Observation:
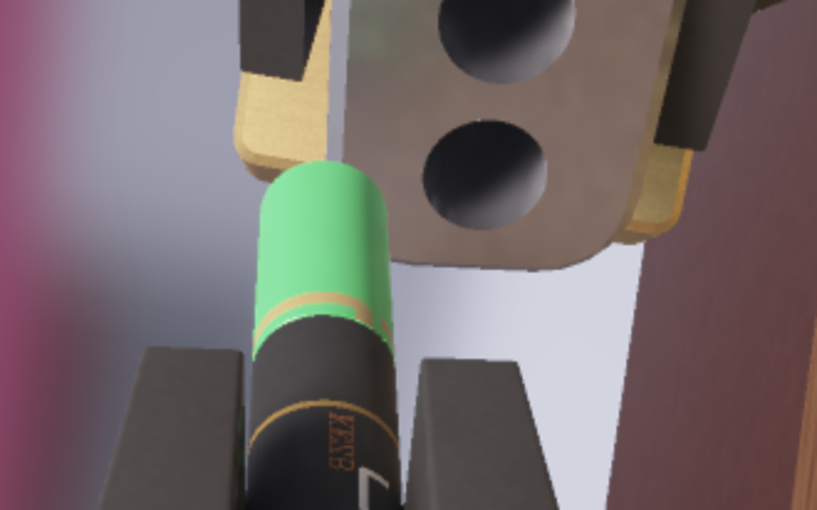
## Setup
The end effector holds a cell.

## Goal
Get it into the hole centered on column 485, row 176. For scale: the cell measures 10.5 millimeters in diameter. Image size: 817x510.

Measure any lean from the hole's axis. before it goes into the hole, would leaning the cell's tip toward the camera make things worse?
no
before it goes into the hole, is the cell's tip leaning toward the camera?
no
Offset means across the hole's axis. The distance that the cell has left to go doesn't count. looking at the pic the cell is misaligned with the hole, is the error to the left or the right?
to the left
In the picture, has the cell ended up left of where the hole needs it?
Yes
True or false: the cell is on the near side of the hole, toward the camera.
True
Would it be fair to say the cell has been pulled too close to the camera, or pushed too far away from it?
pulled
